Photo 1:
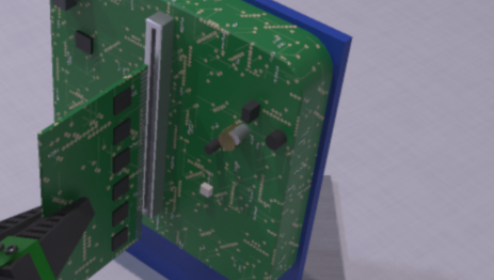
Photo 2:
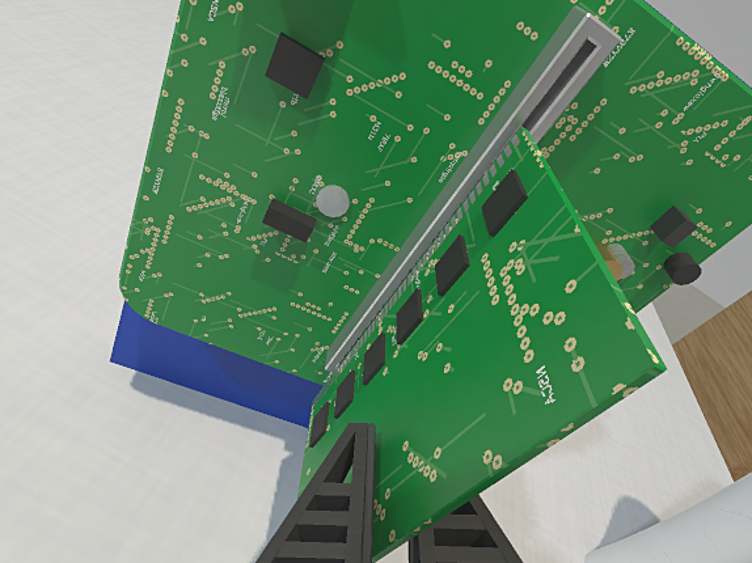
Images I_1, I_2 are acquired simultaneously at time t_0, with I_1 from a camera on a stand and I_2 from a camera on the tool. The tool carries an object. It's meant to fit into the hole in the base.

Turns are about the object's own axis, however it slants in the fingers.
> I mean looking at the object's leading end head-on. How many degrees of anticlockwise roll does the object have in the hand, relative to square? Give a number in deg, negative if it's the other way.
+30
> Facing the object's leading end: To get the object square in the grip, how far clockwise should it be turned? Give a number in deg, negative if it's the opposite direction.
+30
